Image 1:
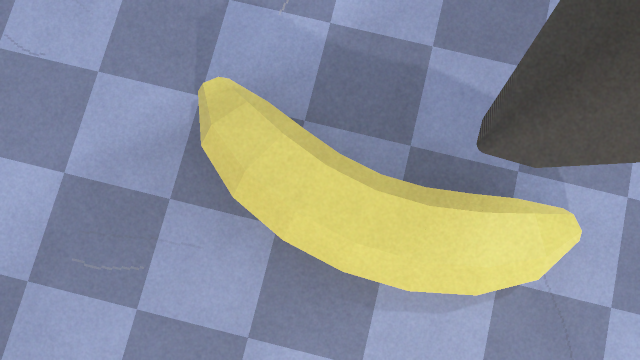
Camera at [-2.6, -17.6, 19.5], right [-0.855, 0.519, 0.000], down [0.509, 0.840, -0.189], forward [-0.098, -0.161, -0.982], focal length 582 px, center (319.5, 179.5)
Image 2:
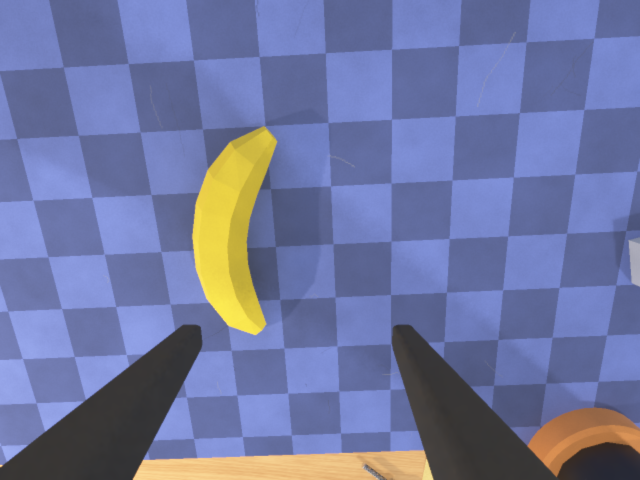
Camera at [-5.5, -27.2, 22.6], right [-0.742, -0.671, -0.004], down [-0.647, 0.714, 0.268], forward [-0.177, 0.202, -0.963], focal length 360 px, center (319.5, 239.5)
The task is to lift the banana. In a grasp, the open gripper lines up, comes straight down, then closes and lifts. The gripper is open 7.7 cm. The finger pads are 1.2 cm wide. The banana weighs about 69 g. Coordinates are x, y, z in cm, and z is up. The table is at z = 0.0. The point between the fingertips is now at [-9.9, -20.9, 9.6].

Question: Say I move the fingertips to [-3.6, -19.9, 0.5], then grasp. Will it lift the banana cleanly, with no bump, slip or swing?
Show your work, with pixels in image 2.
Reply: Open fingertips: [157, 209] and [281, 209]
Their height above the table: 0.5 cm
Way in: clear.
The fingers overlap it by 2.3 cm from their tips.
Width at the pads: 3.5 cm
Once gripped, the pads press on it about 10° from head-on.
Weight: about 69 g
Center of mass: [229, 239], 1.8 cm horizontally from the middle of where it's gripped
The pads can hold that.
Answer: Yes.
